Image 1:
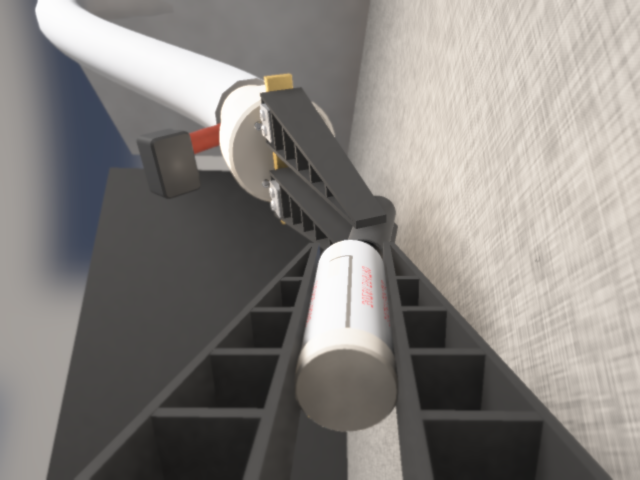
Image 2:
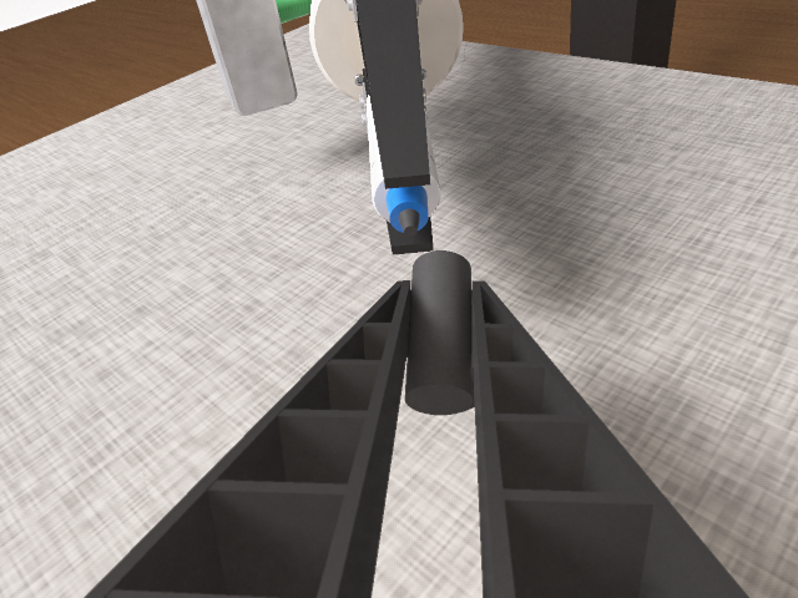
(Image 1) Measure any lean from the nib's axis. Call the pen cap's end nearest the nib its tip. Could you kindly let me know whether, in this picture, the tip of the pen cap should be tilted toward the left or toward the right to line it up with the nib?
The tip should be tilted toward the right.
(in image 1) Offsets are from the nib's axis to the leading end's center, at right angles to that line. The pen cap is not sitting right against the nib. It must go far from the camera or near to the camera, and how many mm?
Near to the camera, by 6.7 mm.
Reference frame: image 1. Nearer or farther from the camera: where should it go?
nearer
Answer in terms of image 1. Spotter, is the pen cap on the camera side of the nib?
No
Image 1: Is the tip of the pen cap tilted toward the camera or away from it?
away
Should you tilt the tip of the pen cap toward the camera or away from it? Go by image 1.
toward
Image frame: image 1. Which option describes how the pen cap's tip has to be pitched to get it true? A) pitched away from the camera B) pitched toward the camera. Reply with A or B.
B
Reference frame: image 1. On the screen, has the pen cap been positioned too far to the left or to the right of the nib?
It has been positioned too far to the right.
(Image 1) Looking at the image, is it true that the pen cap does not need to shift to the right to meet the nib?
Yes
